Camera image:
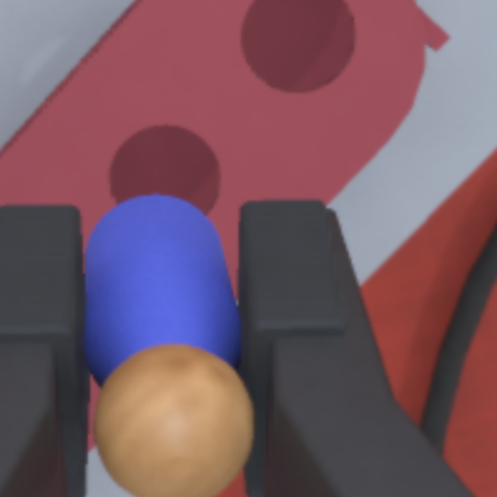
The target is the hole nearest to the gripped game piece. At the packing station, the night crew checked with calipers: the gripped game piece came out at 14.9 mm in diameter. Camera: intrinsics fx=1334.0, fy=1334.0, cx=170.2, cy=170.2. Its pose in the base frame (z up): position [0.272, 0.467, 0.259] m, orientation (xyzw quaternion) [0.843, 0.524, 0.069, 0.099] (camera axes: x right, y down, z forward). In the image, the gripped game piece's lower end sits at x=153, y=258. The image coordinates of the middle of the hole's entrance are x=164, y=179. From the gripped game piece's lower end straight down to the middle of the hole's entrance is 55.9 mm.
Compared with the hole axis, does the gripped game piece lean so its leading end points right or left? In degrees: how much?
3 degrees left
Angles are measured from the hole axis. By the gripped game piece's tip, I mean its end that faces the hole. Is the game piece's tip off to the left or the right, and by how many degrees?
The left, 3°
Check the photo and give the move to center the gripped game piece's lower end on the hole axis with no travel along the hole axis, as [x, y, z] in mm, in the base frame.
[5.6, -0.9, 0.0]
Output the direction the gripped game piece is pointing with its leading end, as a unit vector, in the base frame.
[-0.10, 0.00, -0.99]
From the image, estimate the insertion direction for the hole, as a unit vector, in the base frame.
[0.00, 0.00, -1.00]
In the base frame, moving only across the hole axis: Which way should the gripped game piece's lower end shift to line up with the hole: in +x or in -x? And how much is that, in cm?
0.56 cm +x
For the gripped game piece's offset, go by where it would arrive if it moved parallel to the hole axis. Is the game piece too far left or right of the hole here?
left
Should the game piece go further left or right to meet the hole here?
right
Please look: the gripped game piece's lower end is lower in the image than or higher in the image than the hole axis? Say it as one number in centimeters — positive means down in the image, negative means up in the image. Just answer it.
-0.54
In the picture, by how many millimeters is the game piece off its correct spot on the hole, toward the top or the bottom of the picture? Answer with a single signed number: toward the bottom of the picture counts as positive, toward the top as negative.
-5.4 mm
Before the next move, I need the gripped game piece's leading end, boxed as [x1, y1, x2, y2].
[89, 197, 217, 316]
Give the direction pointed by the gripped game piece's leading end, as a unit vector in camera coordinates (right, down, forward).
[-0.06, -0.33, 0.94]
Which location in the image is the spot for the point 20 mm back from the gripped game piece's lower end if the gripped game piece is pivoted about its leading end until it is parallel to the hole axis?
x=154, y=322
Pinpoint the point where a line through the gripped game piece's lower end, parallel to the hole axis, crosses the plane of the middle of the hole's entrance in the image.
x=153, y=144
